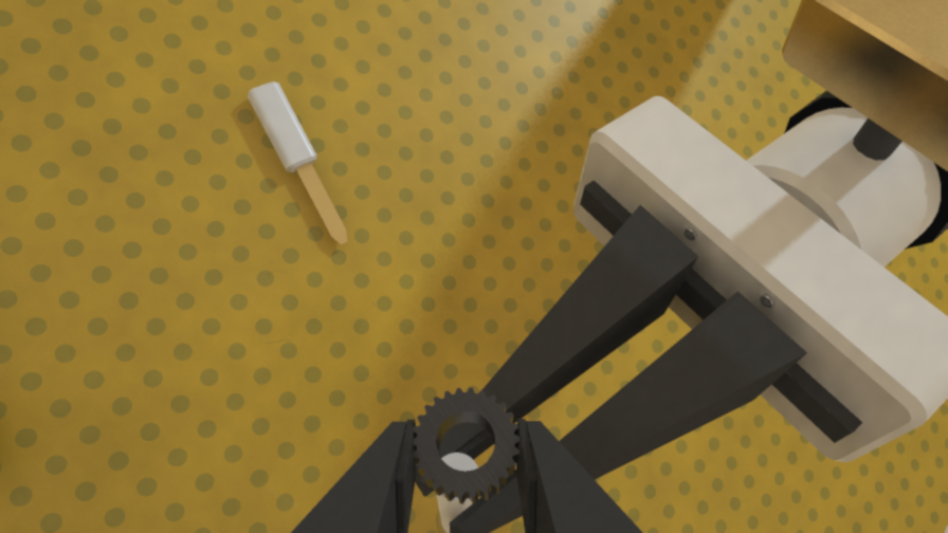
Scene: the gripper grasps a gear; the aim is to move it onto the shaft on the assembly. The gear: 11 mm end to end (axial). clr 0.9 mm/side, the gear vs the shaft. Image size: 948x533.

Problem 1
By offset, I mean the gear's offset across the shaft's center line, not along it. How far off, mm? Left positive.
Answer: -3 mm
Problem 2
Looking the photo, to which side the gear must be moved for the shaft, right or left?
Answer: Left
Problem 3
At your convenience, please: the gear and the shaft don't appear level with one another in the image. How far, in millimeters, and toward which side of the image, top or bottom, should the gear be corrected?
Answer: Toward the bottom, 4 mm
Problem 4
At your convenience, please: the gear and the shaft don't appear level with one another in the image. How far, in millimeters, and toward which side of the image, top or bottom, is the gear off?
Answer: Toward the top, 4 mm
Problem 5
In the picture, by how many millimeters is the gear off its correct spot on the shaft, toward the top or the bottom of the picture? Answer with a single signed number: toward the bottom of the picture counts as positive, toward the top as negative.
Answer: -4 mm
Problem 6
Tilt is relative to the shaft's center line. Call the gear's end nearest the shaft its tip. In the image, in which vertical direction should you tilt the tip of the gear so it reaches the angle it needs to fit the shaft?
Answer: Down
